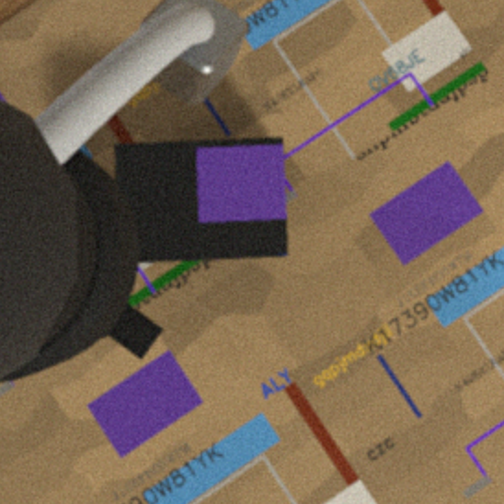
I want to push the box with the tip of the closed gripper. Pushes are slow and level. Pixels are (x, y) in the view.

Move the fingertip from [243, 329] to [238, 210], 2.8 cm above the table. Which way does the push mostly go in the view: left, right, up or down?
up

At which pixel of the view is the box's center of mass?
[203, 202]

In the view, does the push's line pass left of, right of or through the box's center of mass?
Right of it

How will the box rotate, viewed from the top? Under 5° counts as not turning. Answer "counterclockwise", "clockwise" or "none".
counterclockwise
